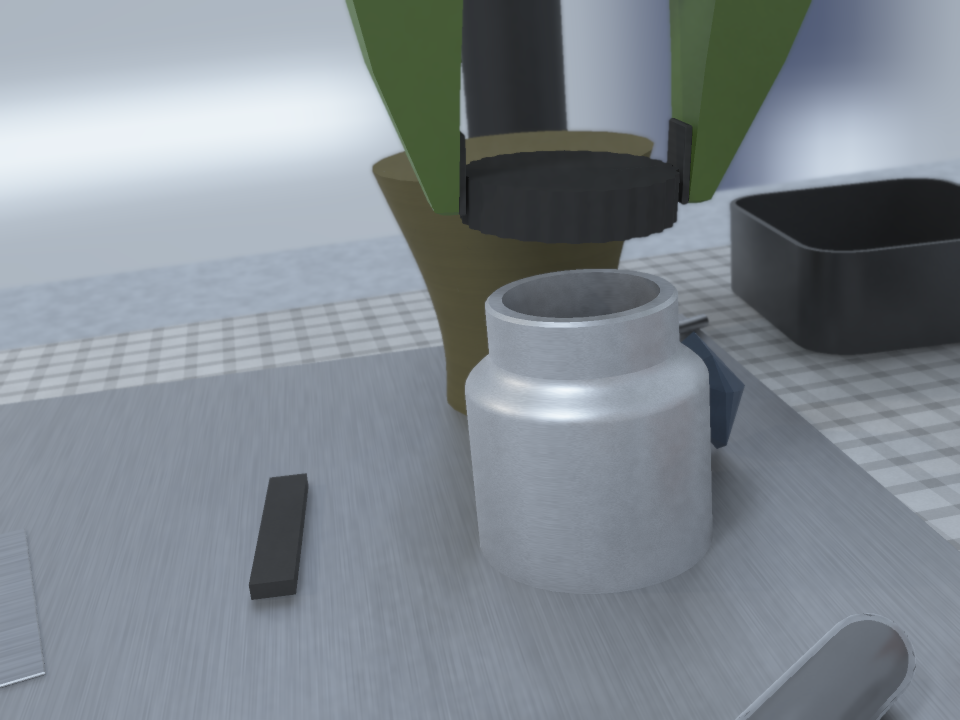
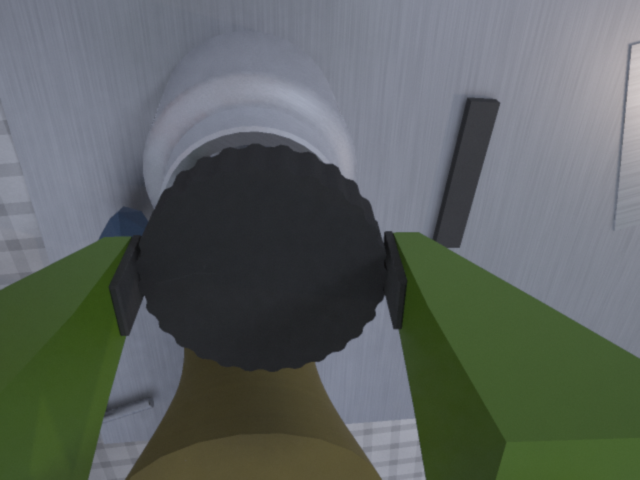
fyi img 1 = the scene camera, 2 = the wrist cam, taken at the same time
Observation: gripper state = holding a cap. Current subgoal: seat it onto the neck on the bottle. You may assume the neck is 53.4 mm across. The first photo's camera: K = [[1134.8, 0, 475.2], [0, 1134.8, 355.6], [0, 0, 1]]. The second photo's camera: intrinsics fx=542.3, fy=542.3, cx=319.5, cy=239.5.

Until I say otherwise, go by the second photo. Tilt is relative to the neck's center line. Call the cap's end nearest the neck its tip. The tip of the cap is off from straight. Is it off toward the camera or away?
away
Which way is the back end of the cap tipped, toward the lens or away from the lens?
Toward the lens
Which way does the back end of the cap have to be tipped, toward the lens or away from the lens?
Away from the lens
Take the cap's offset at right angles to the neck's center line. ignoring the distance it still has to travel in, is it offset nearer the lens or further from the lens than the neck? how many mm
nearer the lens, 3 mm
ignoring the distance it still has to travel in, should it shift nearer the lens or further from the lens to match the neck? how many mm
further from the lens, 3 mm
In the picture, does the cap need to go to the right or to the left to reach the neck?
It needs to go to the left.
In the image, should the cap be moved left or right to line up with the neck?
Left
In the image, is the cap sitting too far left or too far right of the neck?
Right
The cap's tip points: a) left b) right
b
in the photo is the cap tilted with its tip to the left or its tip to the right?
right
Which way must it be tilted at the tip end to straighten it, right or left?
left
